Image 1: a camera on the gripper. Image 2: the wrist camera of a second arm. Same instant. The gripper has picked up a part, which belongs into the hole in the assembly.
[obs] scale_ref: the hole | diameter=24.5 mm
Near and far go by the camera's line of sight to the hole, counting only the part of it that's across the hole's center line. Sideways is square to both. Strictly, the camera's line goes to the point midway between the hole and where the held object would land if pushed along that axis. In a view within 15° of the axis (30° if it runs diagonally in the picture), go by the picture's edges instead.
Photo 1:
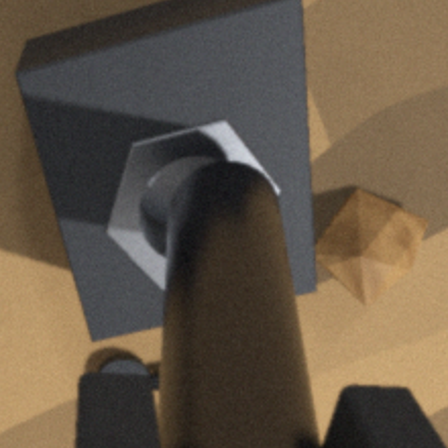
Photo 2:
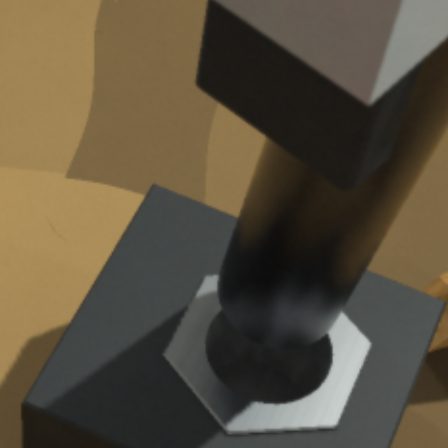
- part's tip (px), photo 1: (223, 215)

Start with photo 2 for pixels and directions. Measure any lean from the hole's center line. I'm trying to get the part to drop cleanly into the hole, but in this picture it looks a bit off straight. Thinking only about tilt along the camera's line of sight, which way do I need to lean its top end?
Away from the camera
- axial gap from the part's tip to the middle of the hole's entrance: 10.6 mm
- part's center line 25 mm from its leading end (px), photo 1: (226, 278)
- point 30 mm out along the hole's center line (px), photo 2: (296, 254)
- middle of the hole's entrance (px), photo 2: (269, 348)
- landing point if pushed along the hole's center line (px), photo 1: (216, 198)
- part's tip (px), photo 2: (280, 290)

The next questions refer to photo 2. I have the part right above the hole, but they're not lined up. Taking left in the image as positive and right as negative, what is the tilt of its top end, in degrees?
-4°

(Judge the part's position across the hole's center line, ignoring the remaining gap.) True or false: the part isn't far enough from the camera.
False
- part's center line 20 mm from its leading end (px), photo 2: (302, 240)
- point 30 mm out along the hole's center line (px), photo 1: (210, 267)
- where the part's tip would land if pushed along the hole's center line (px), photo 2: (271, 321)
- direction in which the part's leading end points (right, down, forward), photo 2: [-0.13, 0.38, 0.91]
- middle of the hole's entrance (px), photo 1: (192, 212)
